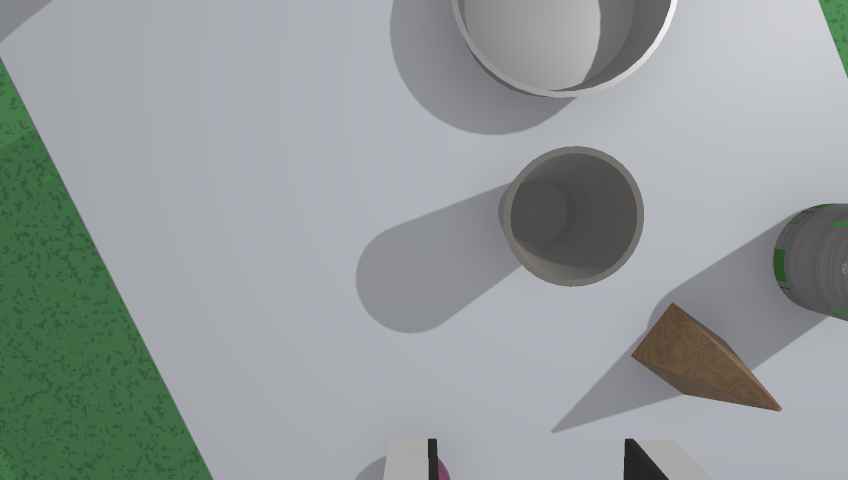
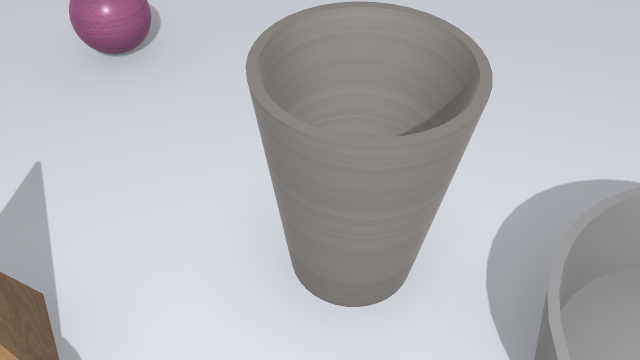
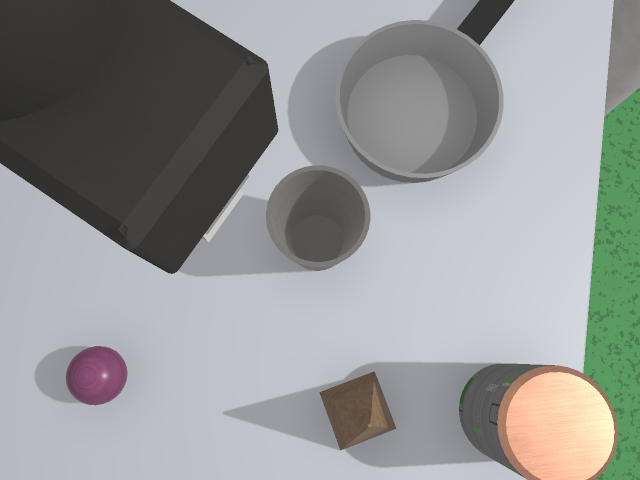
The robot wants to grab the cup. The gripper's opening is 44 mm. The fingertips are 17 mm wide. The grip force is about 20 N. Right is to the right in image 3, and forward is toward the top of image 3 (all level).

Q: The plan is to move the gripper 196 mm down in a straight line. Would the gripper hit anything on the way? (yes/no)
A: no
